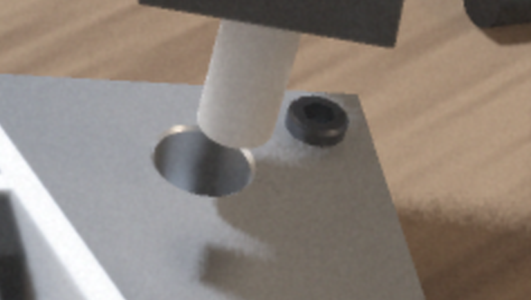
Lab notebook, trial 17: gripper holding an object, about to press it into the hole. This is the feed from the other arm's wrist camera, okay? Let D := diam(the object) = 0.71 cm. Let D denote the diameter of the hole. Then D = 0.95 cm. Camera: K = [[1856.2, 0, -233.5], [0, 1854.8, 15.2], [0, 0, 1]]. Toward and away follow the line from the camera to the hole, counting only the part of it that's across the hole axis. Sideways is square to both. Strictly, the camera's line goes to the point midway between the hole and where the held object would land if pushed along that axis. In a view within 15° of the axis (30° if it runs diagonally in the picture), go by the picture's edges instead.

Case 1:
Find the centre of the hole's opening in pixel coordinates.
(202, 160)
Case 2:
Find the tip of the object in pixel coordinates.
(235, 122)
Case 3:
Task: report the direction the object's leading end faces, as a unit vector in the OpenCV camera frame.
[-0.03, 0.76, 0.65]
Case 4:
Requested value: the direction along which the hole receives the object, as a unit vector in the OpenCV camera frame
[-0.05, 0.78, 0.62]
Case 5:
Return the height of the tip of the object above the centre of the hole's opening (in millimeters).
9.2 mm
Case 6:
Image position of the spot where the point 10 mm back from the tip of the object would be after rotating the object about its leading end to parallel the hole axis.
(257, 39)
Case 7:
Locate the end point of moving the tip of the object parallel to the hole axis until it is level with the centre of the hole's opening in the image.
(215, 193)
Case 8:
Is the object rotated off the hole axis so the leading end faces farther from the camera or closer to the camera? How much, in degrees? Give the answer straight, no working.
farther, 2 degrees
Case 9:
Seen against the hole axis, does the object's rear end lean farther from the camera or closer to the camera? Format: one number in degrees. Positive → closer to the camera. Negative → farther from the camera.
2
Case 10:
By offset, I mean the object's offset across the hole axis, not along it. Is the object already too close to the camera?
Yes
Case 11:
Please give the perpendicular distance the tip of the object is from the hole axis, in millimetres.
4.7 mm
